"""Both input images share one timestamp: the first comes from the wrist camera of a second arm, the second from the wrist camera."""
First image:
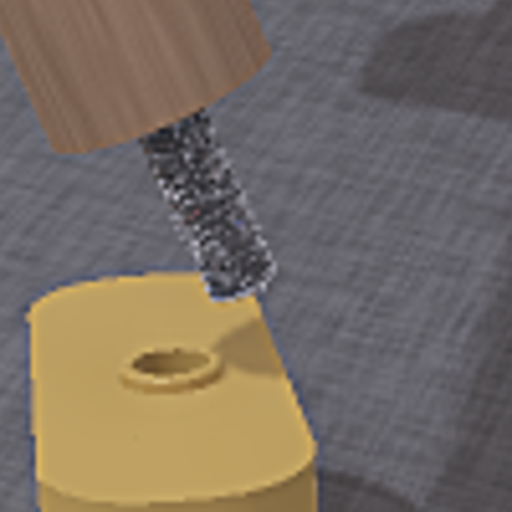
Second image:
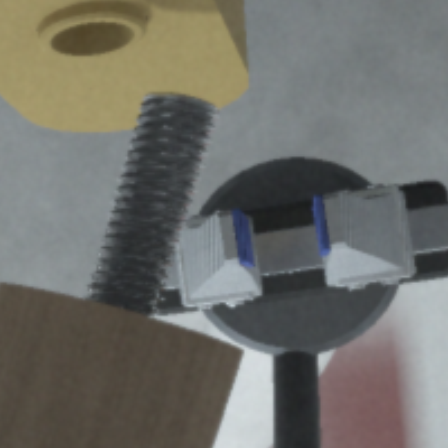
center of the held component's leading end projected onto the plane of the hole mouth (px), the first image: (248, 359)
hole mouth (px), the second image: (91, 39)
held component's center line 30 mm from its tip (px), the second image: (96, 386)
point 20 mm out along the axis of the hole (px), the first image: (157, 184)
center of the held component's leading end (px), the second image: (181, 103)
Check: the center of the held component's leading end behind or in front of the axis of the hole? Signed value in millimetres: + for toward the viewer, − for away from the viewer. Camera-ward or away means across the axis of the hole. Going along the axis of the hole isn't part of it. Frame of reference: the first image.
0.9
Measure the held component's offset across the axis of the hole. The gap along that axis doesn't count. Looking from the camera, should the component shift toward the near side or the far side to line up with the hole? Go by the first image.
Far side
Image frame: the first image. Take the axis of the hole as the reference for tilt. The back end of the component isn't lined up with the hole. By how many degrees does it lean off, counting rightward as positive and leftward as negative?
-19°
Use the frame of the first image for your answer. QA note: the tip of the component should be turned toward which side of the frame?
Left
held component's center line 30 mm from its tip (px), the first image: (131, 34)
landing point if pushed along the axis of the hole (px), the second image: (177, 27)
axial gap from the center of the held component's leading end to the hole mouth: 8.2 mm
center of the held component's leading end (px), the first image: (244, 286)
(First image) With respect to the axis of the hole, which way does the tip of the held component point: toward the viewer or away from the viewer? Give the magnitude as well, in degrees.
away, 2°
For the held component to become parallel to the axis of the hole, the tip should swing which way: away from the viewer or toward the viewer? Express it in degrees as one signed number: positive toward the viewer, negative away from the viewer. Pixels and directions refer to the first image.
2
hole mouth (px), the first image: (170, 362)
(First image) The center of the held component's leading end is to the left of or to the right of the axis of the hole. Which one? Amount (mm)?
right, 8.5 mm
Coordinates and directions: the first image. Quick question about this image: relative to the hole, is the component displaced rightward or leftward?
It's displaced rightward.
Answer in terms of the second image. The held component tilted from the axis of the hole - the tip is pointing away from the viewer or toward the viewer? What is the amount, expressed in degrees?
toward, 5°
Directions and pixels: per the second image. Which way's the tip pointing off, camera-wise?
Toward the camera.
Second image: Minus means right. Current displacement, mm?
-8.5 mm
